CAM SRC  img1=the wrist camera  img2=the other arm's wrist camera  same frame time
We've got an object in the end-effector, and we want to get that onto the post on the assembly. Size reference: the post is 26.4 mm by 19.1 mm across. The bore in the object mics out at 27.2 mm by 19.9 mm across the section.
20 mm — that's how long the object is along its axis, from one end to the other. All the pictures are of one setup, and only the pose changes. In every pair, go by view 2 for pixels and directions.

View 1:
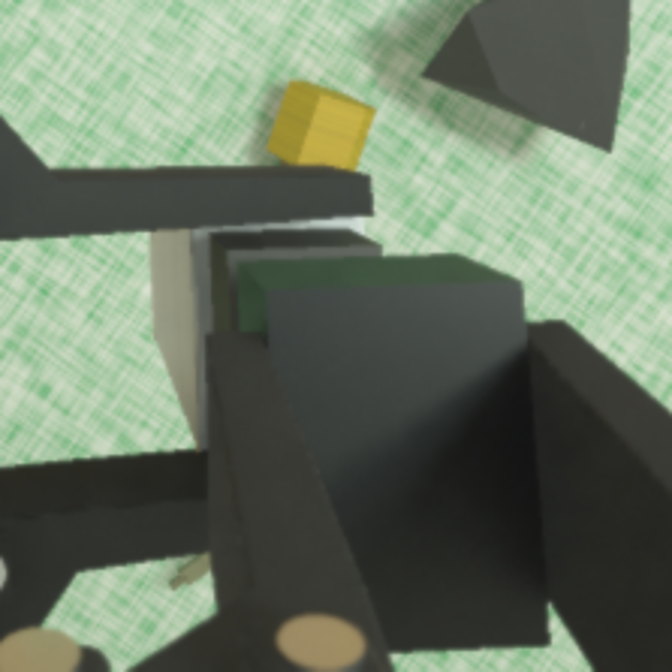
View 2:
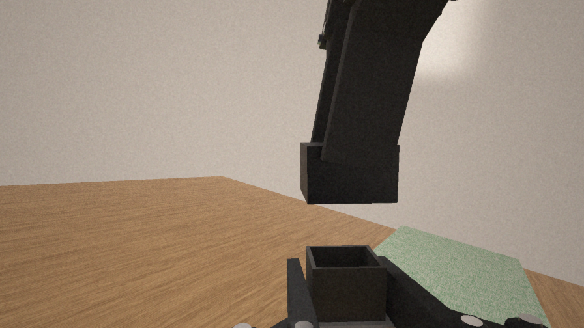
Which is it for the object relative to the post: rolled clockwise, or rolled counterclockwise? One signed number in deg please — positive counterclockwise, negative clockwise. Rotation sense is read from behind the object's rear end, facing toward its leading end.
0

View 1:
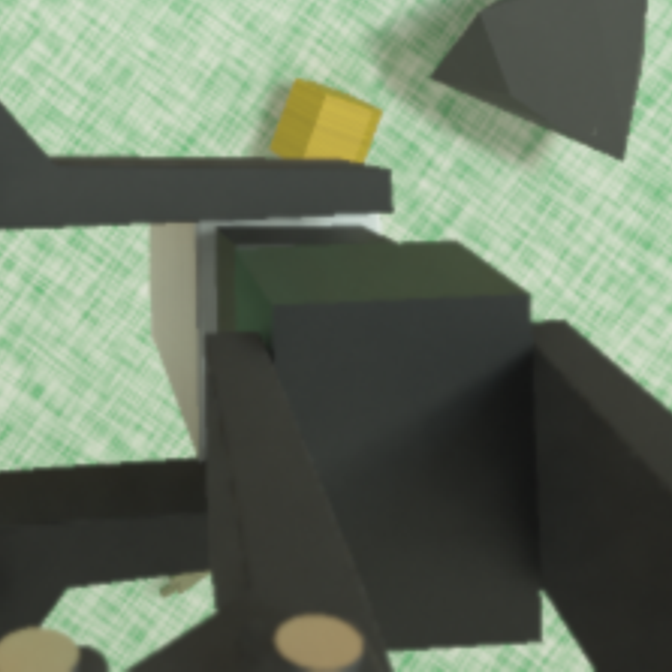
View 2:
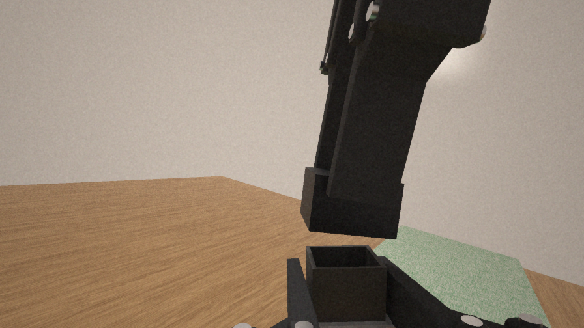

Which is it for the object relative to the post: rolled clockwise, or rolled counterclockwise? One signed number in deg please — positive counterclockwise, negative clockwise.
+1

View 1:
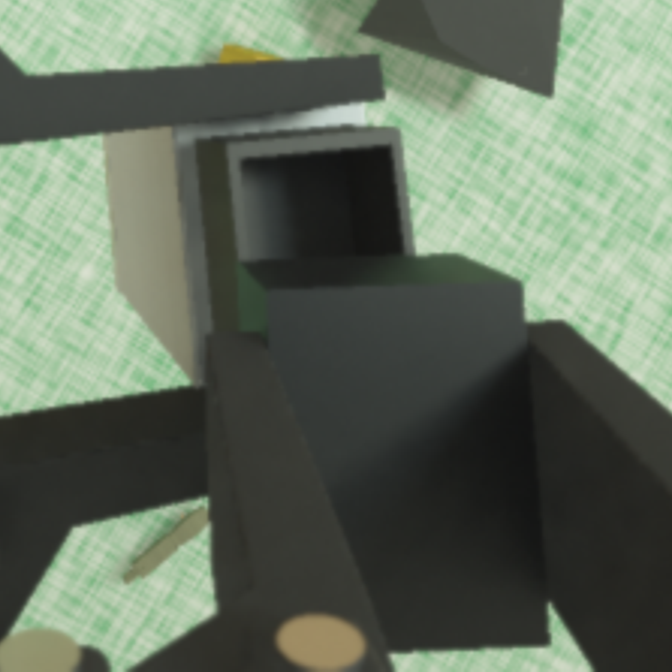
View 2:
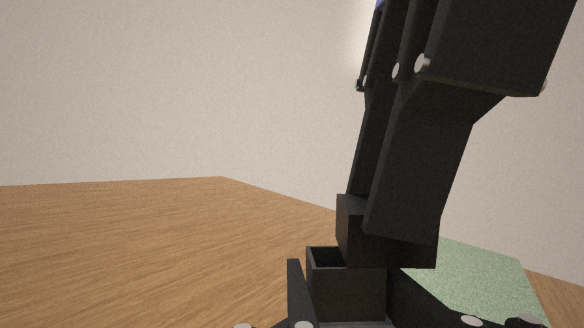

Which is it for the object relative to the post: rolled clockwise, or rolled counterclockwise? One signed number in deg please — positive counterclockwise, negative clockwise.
-3

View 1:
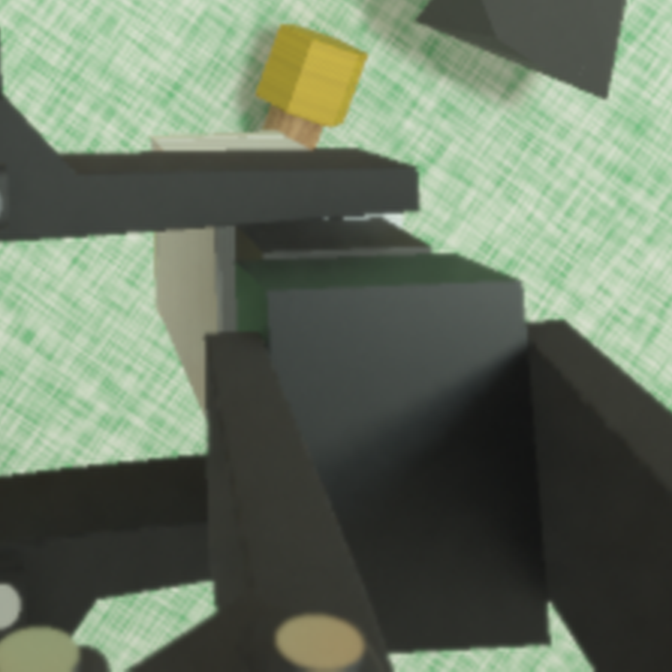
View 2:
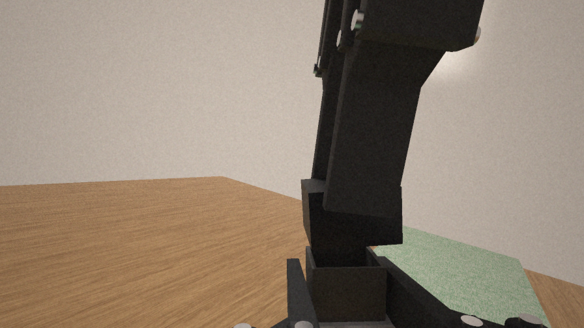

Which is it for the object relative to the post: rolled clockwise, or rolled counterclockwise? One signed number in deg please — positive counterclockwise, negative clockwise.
0

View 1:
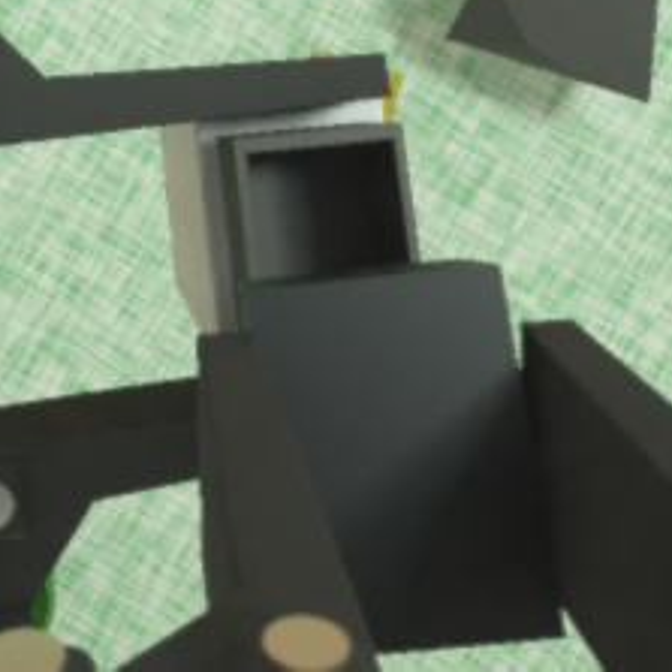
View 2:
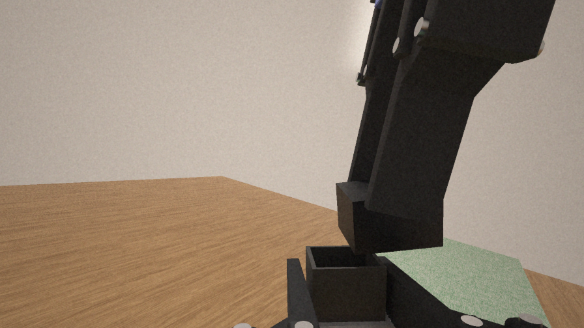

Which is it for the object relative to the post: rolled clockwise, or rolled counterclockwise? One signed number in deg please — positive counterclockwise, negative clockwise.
0

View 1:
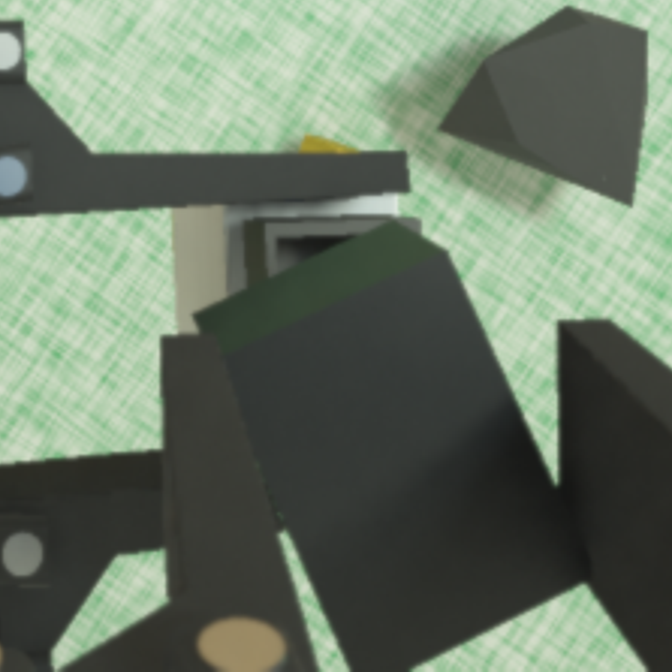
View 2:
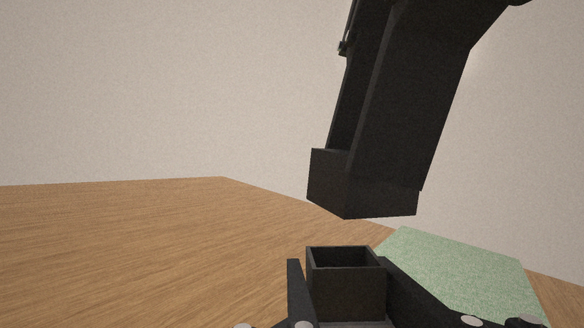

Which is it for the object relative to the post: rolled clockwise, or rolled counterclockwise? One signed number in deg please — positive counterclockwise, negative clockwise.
+22
